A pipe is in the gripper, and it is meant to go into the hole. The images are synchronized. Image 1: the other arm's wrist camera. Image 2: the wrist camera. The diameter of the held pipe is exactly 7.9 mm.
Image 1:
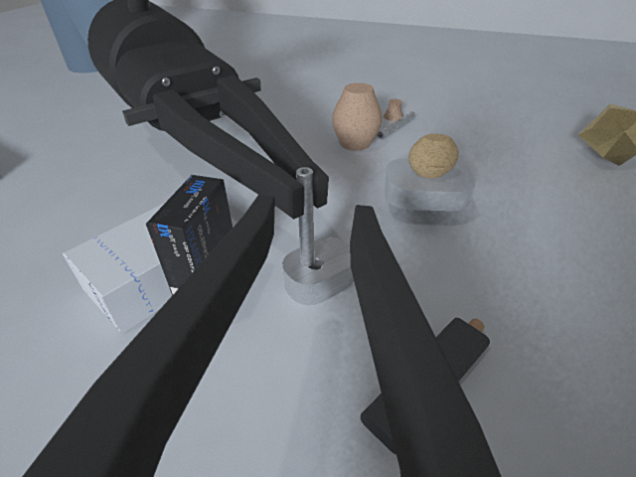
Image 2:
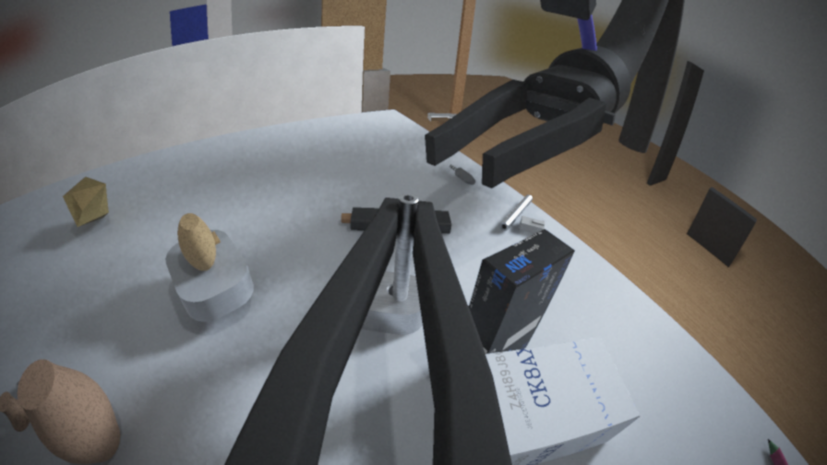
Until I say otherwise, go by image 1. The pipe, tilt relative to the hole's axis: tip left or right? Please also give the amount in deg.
0.0°
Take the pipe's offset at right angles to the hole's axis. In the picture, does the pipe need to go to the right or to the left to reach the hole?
It needs to go to the right.
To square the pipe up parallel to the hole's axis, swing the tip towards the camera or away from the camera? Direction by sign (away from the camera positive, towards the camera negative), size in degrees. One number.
0.0
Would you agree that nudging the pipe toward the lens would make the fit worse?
No
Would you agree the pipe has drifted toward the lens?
No
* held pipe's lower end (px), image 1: [307, 261]
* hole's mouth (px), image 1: [315, 263]
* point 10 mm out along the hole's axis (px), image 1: [315, 250]
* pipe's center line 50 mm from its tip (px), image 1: [305, 187]
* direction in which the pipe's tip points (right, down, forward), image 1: [0.01, 0.76, 0.65]
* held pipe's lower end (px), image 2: [400, 295]
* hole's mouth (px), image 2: [395, 289]
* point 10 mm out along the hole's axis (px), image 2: [396, 276]
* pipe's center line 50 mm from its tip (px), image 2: [406, 216]
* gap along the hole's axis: 0.2 mm
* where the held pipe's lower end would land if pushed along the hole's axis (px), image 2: [400, 295]
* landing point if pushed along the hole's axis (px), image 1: [307, 261]
